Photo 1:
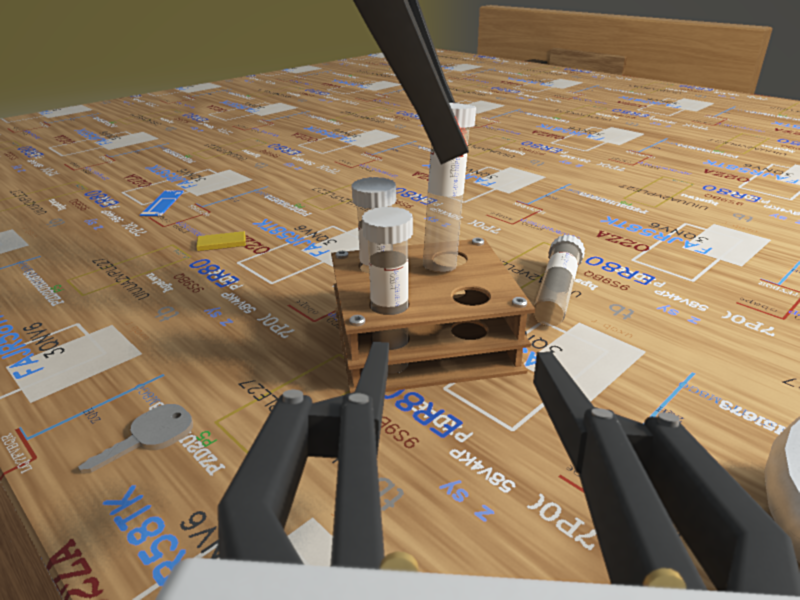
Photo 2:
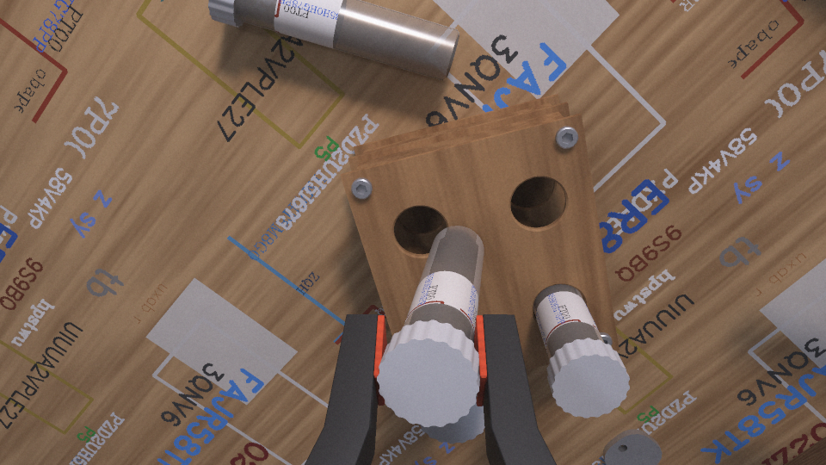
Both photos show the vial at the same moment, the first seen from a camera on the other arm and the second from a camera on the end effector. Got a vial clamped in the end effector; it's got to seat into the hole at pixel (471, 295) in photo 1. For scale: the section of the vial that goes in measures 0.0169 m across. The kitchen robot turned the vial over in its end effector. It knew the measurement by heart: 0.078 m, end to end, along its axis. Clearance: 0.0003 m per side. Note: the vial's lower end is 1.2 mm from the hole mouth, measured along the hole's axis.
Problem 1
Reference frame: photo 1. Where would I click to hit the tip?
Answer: [439, 266]
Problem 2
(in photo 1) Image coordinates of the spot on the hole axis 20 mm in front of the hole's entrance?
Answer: [473, 257]
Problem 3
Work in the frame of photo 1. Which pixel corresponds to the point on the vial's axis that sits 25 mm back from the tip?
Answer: [443, 218]
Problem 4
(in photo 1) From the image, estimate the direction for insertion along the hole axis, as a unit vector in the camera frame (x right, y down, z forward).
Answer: [0.01, 0.85, 0.52]
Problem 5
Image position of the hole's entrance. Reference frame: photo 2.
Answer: [538, 204]
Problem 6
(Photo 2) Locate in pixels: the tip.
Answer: [458, 249]
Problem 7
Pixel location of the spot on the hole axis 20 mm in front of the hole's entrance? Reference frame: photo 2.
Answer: [550, 228]
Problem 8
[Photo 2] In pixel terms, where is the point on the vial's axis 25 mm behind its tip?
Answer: [451, 280]
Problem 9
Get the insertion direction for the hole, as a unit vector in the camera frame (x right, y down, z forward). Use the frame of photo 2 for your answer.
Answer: [0.03, -0.38, 0.92]
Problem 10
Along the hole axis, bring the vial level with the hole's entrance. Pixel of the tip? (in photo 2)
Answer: [458, 247]
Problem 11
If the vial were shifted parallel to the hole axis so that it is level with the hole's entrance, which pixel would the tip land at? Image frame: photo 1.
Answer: [439, 269]
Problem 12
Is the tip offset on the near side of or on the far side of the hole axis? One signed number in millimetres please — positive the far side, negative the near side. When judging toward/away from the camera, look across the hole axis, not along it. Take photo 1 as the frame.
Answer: +25
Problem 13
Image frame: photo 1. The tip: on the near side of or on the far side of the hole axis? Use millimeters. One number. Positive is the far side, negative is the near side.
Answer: +25
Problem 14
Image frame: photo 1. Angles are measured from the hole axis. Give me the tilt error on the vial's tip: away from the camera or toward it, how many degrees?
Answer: Toward the camera, 7°
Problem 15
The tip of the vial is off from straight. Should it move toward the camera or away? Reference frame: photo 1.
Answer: away
